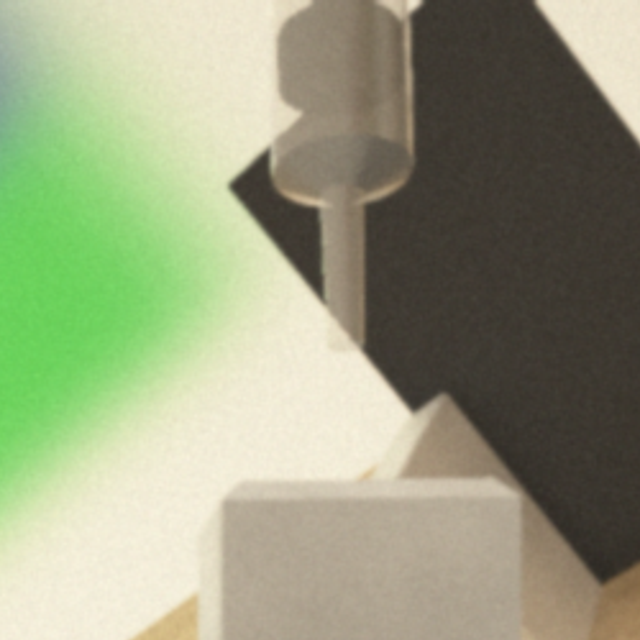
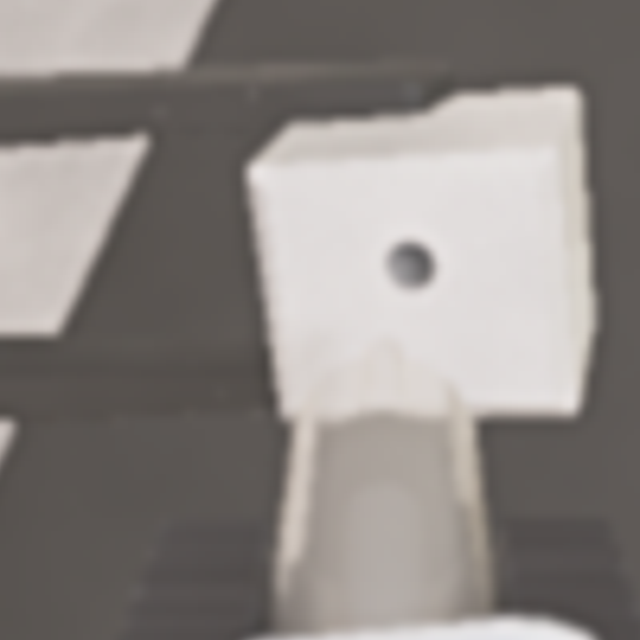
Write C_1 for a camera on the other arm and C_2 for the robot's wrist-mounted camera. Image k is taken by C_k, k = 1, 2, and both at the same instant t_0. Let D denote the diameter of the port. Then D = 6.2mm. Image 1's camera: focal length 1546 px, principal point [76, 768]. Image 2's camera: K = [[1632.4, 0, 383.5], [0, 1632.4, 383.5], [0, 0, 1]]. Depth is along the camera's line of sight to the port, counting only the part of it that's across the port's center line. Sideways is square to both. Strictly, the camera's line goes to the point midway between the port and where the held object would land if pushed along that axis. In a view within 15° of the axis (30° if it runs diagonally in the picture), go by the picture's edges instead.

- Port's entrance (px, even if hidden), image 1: [310, 499]
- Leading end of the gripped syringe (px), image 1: [345, 345]
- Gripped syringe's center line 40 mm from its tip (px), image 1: [338, 30]
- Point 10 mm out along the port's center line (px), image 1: [310, 414]
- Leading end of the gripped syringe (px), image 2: [383, 354]
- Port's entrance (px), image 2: [410, 266]
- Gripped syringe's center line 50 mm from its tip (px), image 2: [383, 581]
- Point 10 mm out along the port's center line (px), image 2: [395, 294]
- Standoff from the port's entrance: 17.8 mm
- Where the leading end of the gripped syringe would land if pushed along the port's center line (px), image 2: [410, 299]
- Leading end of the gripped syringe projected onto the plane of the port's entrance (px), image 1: [346, 498]
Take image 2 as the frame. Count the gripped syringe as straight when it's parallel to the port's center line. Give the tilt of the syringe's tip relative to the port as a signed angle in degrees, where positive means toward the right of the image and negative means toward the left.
-9.0°
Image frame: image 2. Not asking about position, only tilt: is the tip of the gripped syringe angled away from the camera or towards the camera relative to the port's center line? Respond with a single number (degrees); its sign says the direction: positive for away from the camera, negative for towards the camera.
+4.8
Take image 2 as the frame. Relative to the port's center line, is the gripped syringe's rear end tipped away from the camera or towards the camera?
Towards
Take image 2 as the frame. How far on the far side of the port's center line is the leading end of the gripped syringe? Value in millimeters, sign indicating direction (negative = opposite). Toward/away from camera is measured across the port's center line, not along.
+3.7
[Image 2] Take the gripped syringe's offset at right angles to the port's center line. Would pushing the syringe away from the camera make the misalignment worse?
Yes
